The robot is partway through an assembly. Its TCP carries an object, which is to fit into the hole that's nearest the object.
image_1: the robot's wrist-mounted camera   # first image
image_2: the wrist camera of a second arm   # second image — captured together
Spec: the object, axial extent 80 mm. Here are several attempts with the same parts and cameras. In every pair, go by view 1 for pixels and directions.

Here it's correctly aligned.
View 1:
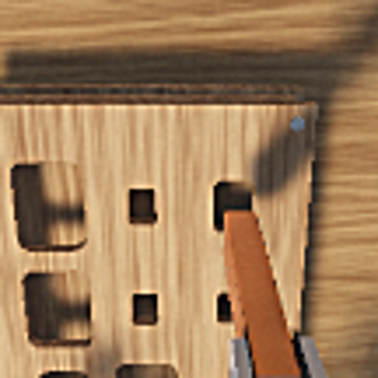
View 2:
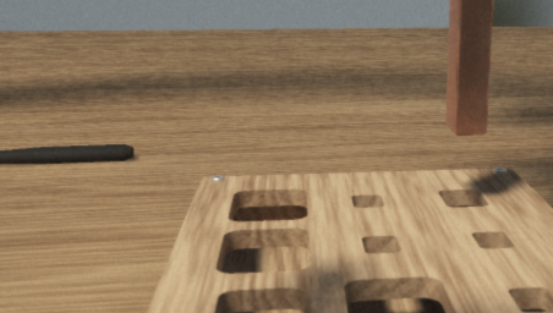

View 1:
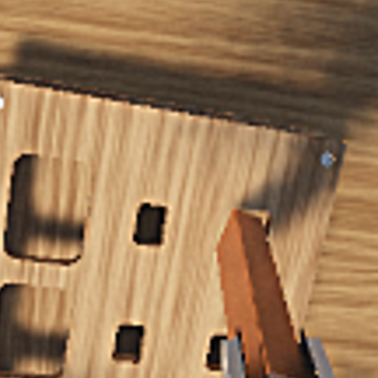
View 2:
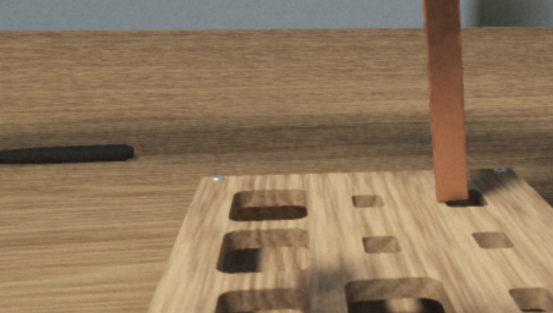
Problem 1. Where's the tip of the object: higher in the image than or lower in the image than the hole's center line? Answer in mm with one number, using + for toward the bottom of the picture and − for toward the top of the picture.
-2.2

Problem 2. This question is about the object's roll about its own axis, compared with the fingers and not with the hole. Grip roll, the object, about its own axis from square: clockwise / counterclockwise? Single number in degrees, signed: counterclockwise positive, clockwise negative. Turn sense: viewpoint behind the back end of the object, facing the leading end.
-20

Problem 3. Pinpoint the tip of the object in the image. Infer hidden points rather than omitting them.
(238, 233)

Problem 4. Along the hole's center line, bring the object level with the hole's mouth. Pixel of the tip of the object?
(237, 232)

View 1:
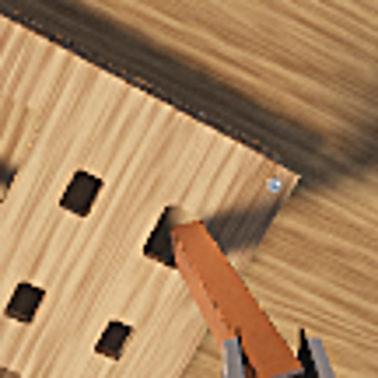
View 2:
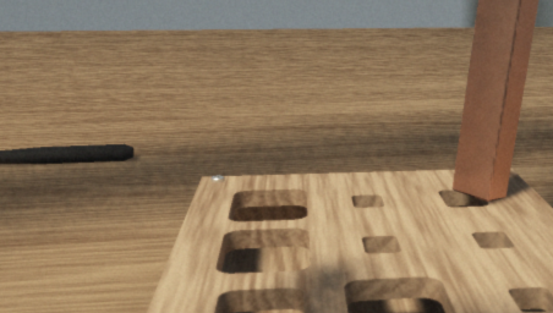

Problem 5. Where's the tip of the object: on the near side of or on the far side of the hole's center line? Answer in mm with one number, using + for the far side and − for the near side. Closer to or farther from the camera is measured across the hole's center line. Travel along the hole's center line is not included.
3.3

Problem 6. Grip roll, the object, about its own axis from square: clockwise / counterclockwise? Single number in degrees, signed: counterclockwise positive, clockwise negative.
10

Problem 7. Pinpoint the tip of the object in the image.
(188, 244)

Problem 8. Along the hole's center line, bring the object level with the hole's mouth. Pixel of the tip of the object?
(188, 243)
